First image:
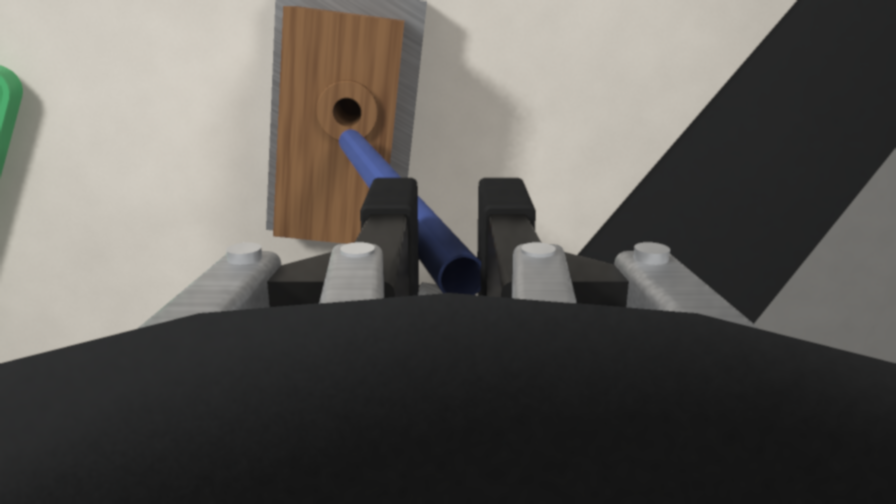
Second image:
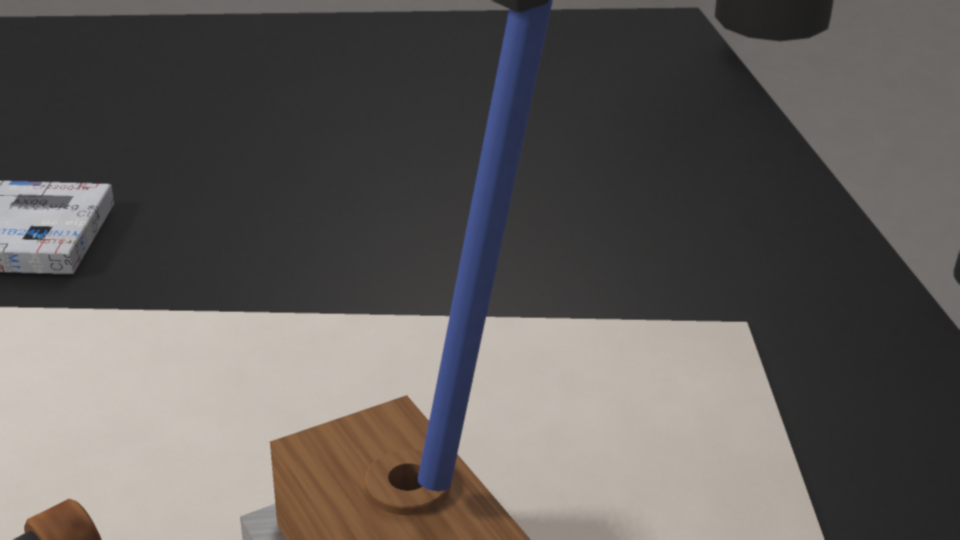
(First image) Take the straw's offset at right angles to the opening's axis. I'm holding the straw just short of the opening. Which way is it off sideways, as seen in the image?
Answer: Right.
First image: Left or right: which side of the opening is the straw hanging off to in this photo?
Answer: right
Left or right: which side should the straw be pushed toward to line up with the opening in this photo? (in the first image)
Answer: left
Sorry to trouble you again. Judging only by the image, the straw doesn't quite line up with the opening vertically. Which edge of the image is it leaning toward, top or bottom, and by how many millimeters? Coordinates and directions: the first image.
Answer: Bottom, 10.2 mm
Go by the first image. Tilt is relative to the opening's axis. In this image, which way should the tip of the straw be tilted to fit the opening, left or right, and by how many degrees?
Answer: Right, 12 degrees
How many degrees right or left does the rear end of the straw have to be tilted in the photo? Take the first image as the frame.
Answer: 12° left.
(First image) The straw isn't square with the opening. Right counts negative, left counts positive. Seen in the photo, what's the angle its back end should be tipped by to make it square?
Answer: 12°
